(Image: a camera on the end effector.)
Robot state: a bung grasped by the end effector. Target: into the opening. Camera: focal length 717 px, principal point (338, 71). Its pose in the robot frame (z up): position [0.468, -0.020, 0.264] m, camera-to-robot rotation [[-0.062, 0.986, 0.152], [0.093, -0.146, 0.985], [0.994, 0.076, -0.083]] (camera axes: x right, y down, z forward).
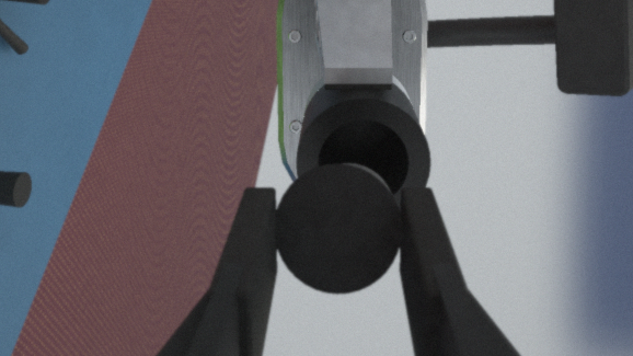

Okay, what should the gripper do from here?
Swing the bung's rear end 3° right and 16° farther from the camera, pivoting on its leading end. Shift the bung 4.3 mm right and 4.4 mm closer to the camera. Then slide it straight in.
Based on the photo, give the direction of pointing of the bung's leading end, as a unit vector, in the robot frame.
[0.23, 0.97, 0.00]
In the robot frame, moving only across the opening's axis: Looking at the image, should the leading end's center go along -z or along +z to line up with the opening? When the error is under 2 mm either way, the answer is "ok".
+z
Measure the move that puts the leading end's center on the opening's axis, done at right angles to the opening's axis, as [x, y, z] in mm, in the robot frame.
[-4.9, 0.1, 3.7]
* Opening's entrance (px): (363, 163)
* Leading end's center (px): (347, 209)
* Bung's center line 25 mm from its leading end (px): (339, 225)
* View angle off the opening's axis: 19°
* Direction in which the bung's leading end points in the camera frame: [0.07, 0.08, 0.99]
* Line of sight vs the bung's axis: 7°
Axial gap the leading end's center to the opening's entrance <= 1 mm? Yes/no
No
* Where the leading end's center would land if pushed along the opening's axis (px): (346, 182)
